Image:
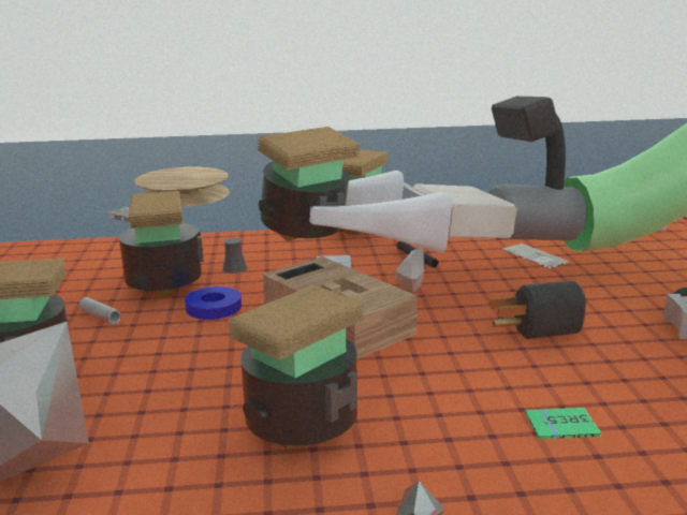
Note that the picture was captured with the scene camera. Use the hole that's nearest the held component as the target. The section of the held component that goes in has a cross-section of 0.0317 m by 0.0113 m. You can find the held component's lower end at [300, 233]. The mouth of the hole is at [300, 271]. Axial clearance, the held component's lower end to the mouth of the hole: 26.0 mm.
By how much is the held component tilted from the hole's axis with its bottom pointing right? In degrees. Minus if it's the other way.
-6.7
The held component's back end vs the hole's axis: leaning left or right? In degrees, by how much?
6.7° right
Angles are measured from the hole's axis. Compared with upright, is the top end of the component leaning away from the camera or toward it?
toward
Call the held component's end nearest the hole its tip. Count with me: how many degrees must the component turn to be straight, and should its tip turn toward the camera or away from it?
9.4 degrees, toward the camera.
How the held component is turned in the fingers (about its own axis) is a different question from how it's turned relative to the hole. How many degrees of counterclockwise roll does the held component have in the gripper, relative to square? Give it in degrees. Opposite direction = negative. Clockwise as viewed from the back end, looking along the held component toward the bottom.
+21.8
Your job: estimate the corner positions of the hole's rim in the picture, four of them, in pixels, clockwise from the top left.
[276, 274], [313, 263], [323, 267], [286, 279]
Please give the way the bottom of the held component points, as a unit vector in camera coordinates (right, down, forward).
[-0.11, 0.87, 0.49]
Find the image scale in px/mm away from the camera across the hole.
0.5
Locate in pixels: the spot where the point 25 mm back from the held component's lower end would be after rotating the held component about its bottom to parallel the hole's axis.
[299, 198]
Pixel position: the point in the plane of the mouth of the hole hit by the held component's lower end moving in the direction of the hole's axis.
[302, 268]
